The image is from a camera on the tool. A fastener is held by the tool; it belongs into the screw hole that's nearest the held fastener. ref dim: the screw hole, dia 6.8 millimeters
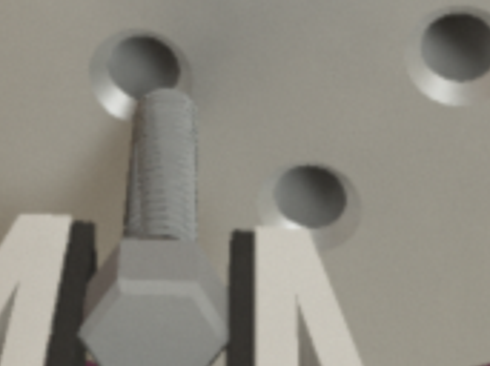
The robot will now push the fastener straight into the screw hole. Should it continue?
No. Swing the fastener's rear end 9° to the left, pivoting on its tip. Shift the fastener 3 mm to the left and 2 mm toward the viewer. Then slide it straight in.
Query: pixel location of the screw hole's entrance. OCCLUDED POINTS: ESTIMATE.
(140, 77)
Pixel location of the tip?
(166, 114)
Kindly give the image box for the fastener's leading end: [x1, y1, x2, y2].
[134, 87, 197, 141]
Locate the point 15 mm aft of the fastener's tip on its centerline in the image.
(160, 231)
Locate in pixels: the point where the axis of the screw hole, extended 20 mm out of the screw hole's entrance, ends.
(85, 223)
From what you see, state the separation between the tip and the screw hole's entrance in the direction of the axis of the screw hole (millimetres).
1
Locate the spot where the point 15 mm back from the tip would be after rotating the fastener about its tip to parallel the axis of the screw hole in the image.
(131, 224)
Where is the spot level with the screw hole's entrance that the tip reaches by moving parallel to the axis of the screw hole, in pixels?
(167, 111)
